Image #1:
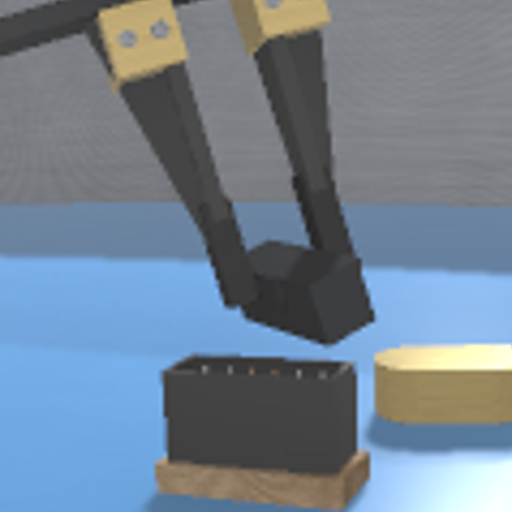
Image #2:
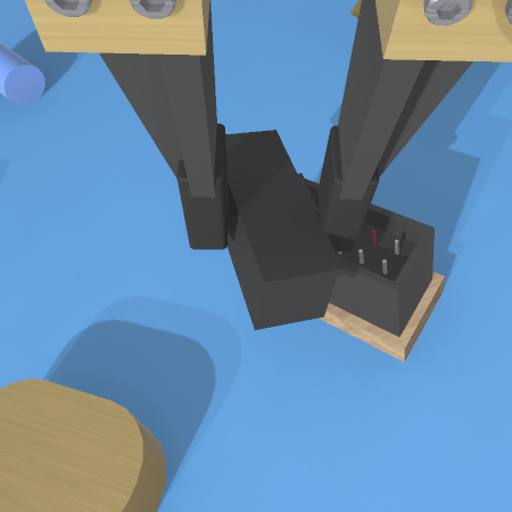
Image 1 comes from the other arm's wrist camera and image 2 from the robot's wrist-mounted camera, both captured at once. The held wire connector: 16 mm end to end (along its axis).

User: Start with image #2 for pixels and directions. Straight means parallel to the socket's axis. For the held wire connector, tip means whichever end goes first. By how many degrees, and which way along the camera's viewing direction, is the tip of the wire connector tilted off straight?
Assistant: 3.4° toward the camera
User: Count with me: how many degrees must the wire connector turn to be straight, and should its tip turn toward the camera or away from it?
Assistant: 3.4 degrees, away from the camera.
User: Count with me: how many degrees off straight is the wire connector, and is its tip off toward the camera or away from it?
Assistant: 3.4 degrees, toward the camera.
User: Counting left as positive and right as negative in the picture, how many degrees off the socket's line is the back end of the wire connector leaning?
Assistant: -18.8°
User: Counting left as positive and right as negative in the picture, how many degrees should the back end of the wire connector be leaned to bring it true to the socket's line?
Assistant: 18.8°
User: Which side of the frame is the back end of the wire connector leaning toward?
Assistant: Right
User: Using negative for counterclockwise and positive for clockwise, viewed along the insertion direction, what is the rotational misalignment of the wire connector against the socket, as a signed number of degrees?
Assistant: +38.5°
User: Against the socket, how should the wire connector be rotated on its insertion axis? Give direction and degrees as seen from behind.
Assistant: Anticlockwise 38.5°
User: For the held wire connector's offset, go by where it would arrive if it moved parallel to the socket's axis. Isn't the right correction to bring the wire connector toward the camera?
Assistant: No
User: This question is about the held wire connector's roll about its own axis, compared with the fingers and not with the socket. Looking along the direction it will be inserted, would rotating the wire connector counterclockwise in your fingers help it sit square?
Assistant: No
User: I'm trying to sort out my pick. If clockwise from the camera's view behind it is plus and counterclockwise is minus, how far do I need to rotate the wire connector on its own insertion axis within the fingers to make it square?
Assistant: 16.4°
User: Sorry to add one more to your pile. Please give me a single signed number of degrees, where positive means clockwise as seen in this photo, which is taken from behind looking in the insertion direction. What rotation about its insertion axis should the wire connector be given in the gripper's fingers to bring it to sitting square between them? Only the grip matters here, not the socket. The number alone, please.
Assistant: 16.4
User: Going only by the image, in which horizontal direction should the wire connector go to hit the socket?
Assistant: Rightward
